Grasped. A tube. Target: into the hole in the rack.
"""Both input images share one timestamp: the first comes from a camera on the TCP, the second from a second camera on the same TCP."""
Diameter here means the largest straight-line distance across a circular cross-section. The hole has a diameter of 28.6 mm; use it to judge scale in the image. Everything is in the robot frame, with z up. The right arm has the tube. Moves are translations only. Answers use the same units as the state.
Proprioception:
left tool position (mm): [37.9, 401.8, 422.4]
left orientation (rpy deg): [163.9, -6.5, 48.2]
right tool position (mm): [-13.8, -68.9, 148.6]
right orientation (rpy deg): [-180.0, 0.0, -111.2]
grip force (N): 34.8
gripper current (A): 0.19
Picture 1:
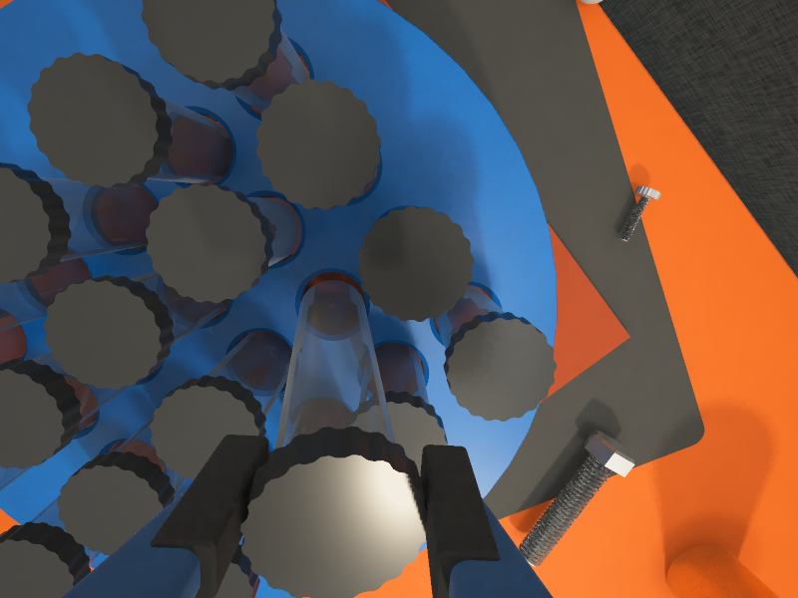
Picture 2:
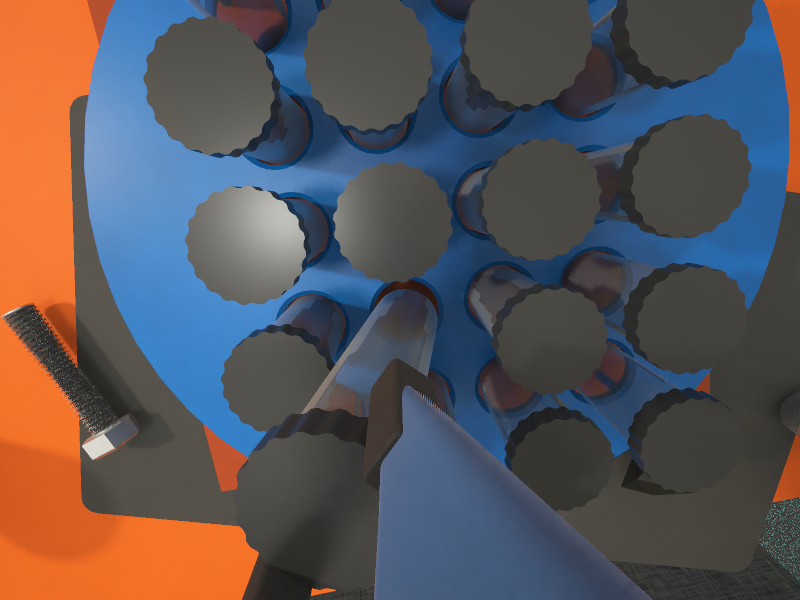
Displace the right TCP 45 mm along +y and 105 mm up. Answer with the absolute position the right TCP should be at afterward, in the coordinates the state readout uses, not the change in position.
[-13.8, -23.9, 253.6]

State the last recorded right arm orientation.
[-180.0, 0.0, -111.2]
